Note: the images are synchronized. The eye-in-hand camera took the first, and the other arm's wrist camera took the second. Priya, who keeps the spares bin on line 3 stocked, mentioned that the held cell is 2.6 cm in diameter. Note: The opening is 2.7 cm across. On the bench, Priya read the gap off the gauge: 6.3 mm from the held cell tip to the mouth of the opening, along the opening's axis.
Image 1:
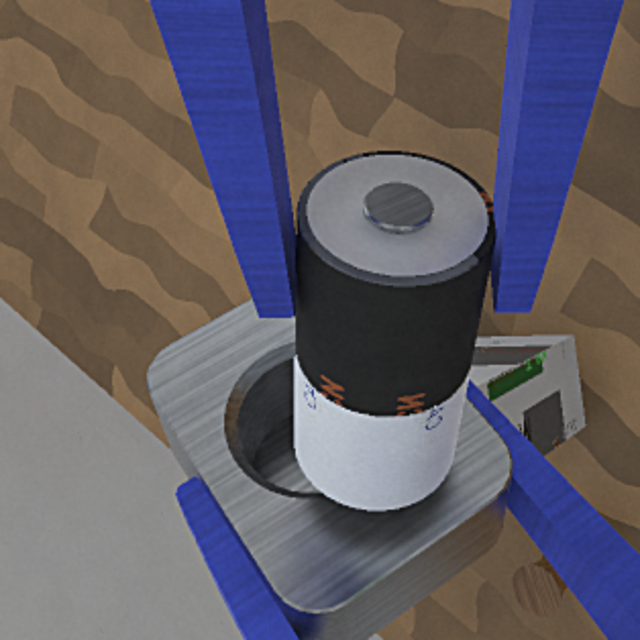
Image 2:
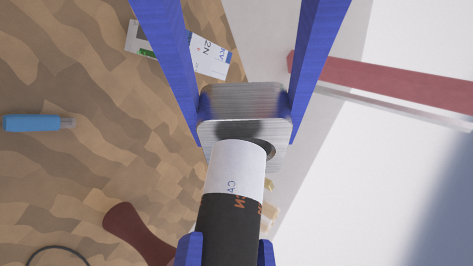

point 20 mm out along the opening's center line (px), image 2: x=248, y=188
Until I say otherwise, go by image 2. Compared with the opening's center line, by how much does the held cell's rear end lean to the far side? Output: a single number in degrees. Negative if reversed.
3.8
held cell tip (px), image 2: x=239, y=151
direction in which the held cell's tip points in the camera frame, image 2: [0.14, -0.86, 0.49]
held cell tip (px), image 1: x=374, y=441
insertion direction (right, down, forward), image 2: [-0.01, -0.83, 0.56]
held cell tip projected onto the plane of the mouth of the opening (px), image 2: x=239, y=140
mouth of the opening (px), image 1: x=313, y=414
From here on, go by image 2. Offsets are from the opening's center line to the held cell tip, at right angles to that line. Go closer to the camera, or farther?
Farther.
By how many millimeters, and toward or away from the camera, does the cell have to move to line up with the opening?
13.1 mm away from the camera.
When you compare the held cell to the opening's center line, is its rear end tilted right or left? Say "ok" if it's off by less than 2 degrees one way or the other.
left
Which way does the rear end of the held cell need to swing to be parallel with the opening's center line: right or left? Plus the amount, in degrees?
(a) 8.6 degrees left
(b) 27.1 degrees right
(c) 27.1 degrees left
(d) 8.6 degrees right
d
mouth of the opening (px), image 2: x=247, y=153
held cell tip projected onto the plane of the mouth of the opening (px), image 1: x=375, y=459
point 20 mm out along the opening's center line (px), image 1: x=304, y=351
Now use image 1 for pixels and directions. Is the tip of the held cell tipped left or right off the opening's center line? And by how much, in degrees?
left, 5.9 degrees
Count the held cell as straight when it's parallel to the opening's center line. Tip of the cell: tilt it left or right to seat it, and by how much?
Right by 5.9°
